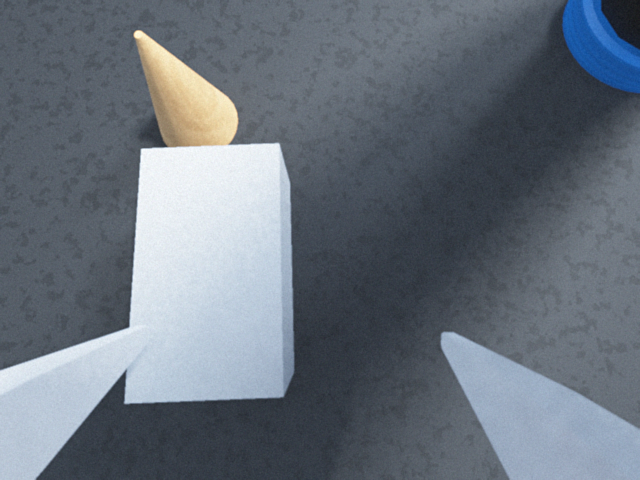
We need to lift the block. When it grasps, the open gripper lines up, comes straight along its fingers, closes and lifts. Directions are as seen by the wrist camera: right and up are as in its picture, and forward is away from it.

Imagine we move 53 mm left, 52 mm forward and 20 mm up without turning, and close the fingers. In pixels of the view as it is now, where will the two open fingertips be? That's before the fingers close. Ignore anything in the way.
(100, 266) and (302, 270)

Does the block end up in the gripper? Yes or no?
Yes

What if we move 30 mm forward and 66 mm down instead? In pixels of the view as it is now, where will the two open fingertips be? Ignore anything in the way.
(183, 457) and (416, 464)

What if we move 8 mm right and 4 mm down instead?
(170, 342) and (462, 349)

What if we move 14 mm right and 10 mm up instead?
(188, 304) and (480, 310)

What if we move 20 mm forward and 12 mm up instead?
(173, 291) and (424, 296)

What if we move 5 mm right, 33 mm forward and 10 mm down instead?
(197, 333) and (426, 338)

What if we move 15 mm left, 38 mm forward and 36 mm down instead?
(159, 384) and (380, 390)
